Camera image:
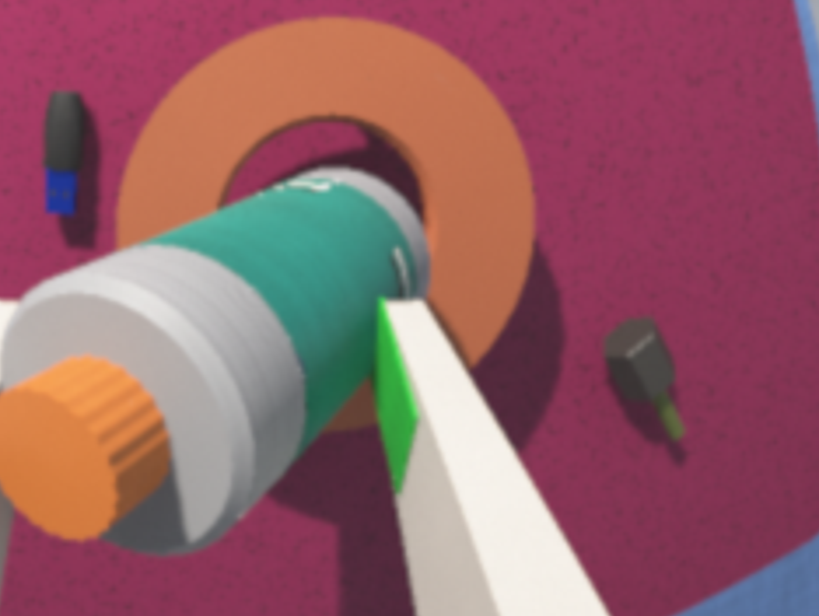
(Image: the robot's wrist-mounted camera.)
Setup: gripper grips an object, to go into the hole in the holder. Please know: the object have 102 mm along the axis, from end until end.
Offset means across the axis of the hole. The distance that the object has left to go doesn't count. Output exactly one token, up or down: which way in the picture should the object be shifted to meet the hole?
up
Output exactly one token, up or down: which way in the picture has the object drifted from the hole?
down
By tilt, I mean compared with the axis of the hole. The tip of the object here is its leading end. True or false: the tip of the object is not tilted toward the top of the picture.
False
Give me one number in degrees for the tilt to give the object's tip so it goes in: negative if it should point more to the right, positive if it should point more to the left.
+30°
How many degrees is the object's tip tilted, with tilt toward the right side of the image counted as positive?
30°
